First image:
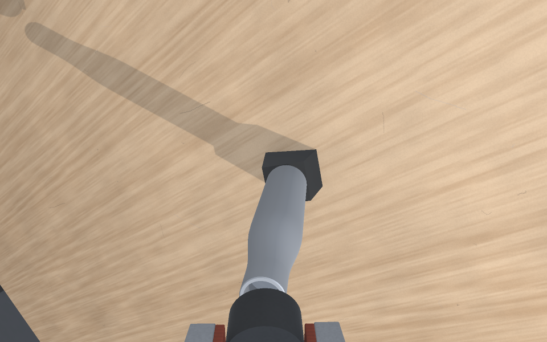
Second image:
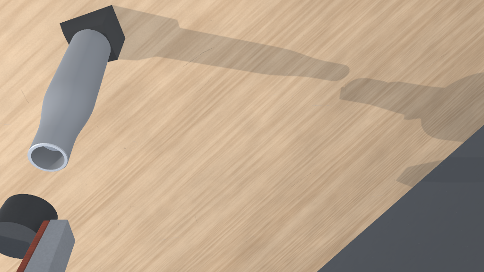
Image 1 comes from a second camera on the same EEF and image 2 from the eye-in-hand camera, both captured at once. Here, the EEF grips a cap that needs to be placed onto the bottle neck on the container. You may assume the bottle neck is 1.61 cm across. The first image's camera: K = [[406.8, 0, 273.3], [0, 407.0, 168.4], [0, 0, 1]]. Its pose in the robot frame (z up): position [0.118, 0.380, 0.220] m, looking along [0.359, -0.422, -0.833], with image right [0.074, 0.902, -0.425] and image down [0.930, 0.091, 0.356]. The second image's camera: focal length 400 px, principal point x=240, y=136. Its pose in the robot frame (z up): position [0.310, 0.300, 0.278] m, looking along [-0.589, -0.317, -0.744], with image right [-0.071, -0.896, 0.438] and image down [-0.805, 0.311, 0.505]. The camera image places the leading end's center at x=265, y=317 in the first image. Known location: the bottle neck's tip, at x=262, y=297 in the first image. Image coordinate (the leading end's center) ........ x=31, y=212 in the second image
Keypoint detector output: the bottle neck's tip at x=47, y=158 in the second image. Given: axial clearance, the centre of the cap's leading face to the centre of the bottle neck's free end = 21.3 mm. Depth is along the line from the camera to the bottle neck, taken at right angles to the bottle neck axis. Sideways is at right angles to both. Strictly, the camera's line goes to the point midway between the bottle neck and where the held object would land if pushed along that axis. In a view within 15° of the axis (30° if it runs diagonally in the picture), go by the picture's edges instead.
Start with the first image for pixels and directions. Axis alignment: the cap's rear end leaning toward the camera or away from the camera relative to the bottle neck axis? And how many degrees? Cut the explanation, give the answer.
away, 1.6°
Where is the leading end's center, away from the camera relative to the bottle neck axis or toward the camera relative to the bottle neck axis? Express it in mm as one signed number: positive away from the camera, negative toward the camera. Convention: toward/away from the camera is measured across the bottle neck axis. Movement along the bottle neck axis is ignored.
-10
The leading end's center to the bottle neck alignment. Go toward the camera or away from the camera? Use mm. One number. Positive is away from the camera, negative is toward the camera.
10
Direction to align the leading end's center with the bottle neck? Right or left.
left
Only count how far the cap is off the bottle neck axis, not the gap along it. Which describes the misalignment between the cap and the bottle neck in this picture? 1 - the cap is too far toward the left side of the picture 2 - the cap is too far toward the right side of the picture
2
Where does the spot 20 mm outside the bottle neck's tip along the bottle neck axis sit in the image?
x=253, y=339
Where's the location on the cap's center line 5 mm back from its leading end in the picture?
x=265, y=330
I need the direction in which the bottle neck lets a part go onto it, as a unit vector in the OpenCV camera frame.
[0.11, -0.32, 0.94]
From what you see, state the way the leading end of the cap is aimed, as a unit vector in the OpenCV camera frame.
[-0.01, -0.37, 0.93]
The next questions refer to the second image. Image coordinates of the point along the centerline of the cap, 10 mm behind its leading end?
x=19, y=231
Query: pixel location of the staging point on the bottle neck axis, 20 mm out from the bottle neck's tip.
x=34, y=192
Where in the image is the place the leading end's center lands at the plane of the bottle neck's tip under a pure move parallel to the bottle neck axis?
x=45, y=175
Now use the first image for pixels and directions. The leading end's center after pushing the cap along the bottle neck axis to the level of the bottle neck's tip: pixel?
x=273, y=274
